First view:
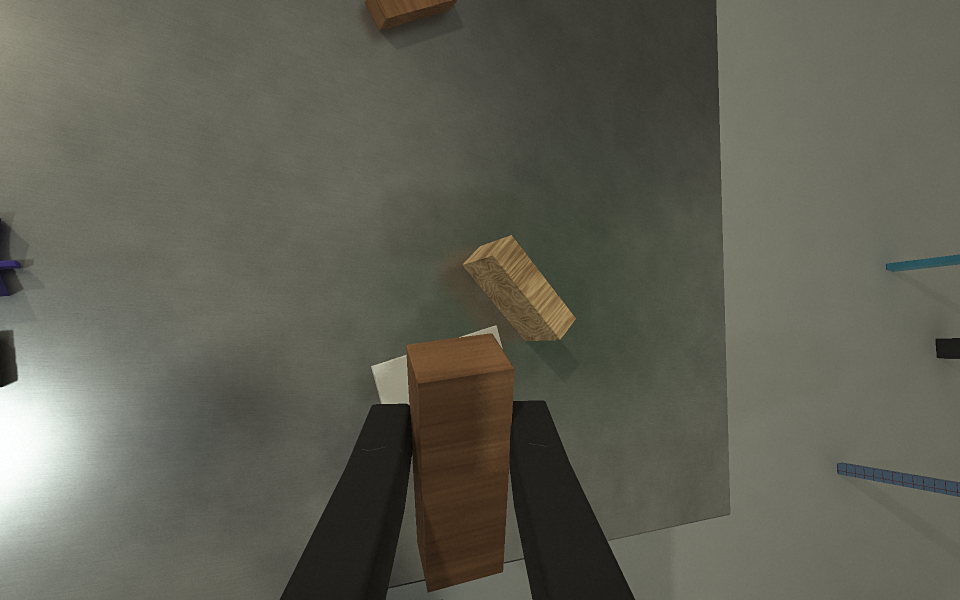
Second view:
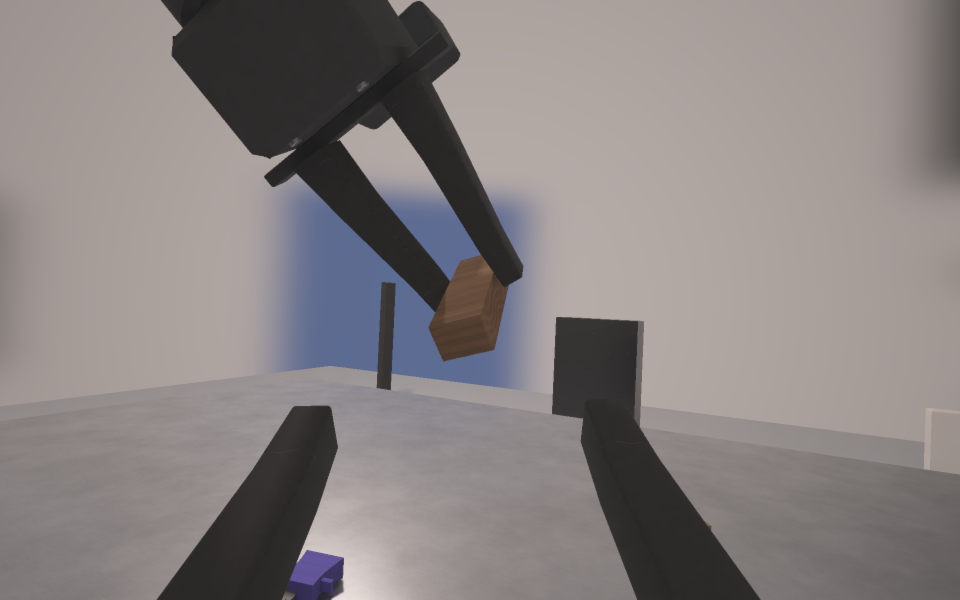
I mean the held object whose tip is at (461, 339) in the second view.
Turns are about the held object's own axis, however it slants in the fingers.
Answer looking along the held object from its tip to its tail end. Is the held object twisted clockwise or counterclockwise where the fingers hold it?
Clockwise

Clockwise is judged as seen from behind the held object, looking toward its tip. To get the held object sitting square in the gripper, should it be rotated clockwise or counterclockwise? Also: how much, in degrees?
15° clockwise

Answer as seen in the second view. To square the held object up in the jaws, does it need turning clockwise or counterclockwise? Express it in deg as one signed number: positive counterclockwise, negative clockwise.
+15

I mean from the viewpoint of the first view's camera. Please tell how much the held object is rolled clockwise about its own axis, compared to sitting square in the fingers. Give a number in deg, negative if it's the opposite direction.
-15

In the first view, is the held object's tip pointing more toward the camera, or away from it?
Away
